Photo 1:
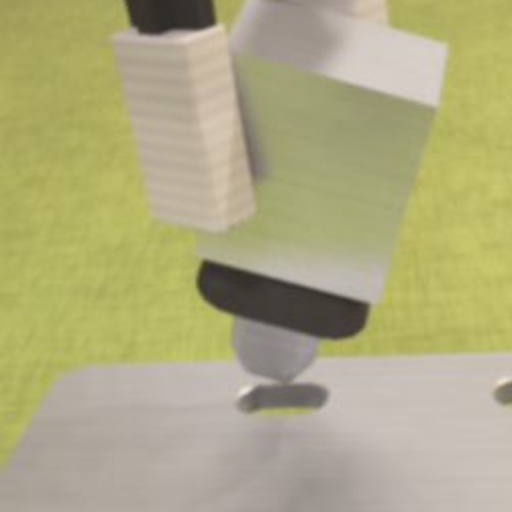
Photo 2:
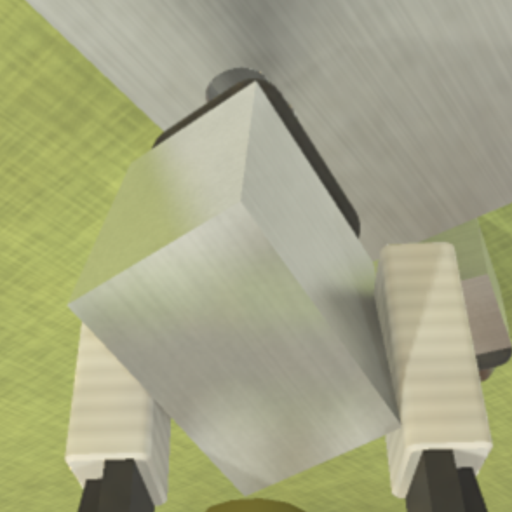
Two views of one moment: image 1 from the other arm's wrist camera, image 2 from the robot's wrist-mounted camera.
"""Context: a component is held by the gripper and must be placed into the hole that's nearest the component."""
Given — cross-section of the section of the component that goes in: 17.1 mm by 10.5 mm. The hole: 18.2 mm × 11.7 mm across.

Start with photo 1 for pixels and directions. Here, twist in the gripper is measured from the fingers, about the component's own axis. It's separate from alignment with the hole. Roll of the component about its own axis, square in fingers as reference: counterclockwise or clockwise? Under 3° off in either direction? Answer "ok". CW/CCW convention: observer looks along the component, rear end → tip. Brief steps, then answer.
Across its tip, its midline runs from (240,359) to (296,373)
Square in the fingers, that would run from (247,350) to (290,382)
So it's rolled about 31° counterclockwise
=> Counterclockwise

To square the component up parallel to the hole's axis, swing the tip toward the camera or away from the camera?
Toward

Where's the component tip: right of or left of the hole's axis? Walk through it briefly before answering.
Tip at (268,366), hole at (281,398)
Gap along the axis ≈ 8.1 mm
Pushed straight in, it lands at (273,401)
Its miss has a component of 8.7 px left
Scale that way ≈ 4.98 px/mm
Offset = 8.7 / 4.98 = 1.7 mm
=> Left

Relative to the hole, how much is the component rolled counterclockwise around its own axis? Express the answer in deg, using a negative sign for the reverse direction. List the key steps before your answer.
Across its tip, its midline runs from (240,359) to (296,373)
Matched to the hole, that would run from (240,359) to (297,373)
So it's rolled about 2° clockwise
=> -2

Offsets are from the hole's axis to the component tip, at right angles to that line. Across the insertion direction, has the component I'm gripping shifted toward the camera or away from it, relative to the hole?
It has shifted toward the camera.
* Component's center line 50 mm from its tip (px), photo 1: (319,142)
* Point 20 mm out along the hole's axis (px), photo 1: (270,308)
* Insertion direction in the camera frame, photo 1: [0.08, 0.82, 0.56]
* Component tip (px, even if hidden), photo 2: (262,142)
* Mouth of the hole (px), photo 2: (252,109)
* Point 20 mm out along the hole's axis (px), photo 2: (251,188)
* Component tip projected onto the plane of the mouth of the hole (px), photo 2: (262,112)

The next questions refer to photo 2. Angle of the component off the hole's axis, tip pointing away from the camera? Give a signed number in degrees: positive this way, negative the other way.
21

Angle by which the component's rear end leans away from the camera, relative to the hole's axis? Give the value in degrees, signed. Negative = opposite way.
-21
